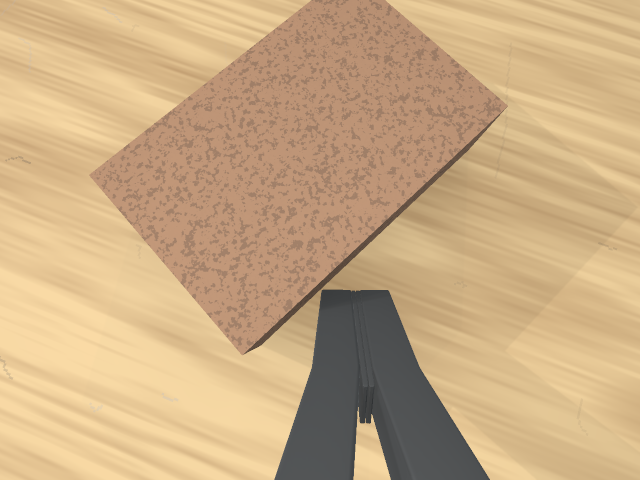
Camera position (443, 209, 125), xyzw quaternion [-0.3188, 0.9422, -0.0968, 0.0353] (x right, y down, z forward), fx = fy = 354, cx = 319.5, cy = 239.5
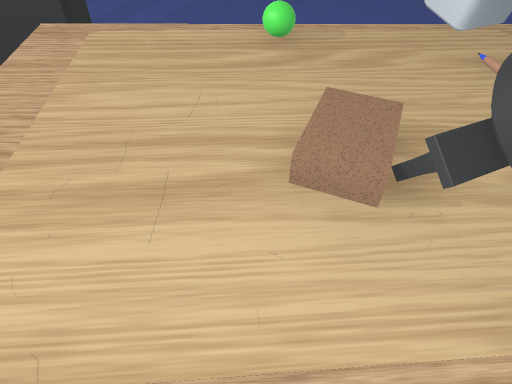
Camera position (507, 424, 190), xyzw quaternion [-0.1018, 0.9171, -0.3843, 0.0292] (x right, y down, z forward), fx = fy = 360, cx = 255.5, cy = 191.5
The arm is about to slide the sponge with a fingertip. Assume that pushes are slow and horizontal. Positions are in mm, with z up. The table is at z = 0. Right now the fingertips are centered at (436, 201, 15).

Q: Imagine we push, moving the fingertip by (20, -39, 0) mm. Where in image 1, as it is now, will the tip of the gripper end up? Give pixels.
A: (375, 174)

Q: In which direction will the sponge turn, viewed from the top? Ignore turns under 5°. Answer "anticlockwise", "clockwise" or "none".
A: anticlockwise

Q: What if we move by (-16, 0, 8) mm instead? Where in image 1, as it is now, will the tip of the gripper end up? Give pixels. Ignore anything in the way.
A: (403, 341)
